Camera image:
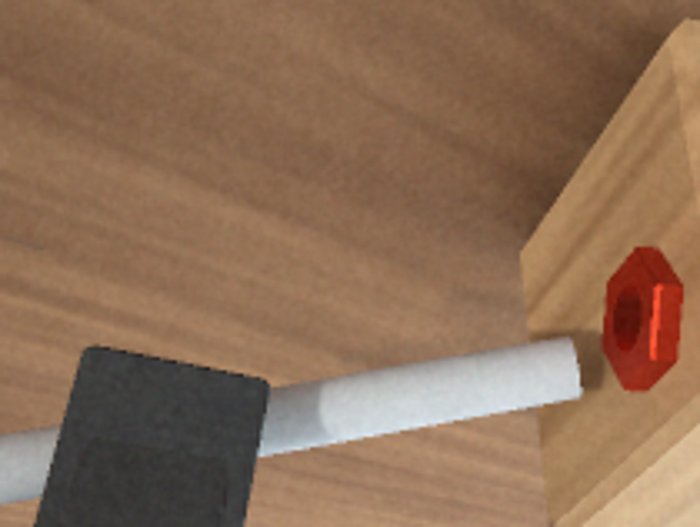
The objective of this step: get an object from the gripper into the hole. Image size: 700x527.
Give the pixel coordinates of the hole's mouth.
[627, 318]
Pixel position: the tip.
[574, 366]
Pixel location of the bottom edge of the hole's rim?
[624, 352]
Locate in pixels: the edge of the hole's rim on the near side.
[641, 318]
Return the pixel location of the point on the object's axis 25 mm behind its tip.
[321, 412]
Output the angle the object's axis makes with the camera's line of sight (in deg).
83
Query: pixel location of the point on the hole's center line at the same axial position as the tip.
[615, 317]
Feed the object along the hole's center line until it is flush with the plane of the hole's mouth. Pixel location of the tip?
[585, 367]
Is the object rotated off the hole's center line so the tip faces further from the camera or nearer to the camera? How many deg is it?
15° nearer
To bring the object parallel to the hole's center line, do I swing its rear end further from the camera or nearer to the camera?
Nearer
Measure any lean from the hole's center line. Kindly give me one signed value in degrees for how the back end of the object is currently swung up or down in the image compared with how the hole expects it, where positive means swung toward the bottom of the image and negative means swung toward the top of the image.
+14°
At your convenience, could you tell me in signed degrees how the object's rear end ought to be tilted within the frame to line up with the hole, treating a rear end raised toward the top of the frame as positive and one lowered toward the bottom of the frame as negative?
+14°
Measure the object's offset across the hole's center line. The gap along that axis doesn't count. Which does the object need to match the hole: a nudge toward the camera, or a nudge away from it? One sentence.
It needs a nudge toward the camera.
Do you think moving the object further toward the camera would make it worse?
No
